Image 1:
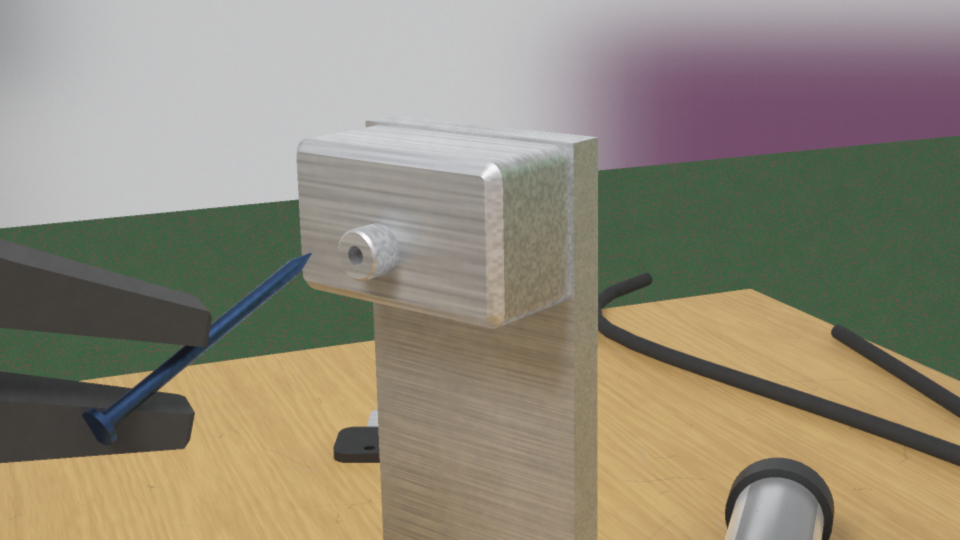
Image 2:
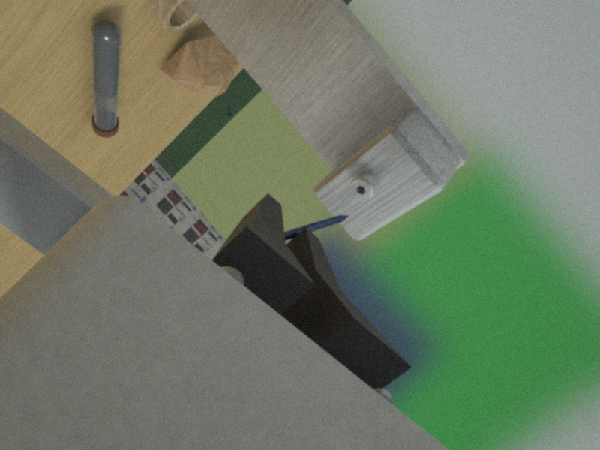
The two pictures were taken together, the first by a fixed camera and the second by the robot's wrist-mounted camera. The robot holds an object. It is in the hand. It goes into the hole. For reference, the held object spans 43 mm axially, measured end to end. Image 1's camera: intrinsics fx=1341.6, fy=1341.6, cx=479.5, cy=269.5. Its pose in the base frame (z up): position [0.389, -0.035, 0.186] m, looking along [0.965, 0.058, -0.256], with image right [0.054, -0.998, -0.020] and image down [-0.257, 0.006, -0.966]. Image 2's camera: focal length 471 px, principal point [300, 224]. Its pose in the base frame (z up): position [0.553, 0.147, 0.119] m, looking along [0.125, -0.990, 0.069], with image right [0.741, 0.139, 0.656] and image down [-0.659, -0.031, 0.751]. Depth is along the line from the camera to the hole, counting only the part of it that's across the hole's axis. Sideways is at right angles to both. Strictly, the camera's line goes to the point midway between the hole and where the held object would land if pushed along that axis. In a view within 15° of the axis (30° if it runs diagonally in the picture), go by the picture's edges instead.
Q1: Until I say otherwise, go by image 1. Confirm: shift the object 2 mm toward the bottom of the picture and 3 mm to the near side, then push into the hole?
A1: Not yet. That move goes the wrong way. Swing the object's back end 20° toward the top of the picture and 7° to the near side, pivoting on its tip. Shift the object 2 mm toward the bottom of the picture and 3 mm to the far side. Then slide it straight in.

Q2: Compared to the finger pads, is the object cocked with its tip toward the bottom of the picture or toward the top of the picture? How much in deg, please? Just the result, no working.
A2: up, 35°

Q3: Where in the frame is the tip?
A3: [310, 253]

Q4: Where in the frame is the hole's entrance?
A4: [355, 255]

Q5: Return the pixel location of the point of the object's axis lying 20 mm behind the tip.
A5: [219, 328]

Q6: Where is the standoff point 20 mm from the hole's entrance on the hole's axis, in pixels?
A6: [260, 283]

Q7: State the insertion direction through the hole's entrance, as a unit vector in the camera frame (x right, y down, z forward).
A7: [0.63, -0.21, 0.75]

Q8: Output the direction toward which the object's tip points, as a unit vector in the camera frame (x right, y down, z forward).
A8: [0.58, -0.54, 0.61]

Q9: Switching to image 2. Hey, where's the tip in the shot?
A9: [348, 216]

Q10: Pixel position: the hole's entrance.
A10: [360, 190]

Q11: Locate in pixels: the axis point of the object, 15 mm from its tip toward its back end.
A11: [314, 226]

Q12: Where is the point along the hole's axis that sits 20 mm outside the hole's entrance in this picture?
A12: [332, 221]

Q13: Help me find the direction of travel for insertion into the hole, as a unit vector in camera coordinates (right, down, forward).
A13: [0.52, -0.52, 0.68]

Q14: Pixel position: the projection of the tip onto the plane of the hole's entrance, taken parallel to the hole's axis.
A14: [363, 199]

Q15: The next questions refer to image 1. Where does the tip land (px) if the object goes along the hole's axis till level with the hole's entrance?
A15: [362, 239]

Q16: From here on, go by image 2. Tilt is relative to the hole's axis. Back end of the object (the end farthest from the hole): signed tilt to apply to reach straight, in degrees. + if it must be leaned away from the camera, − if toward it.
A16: 3°

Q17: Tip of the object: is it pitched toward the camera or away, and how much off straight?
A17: Away, 3°
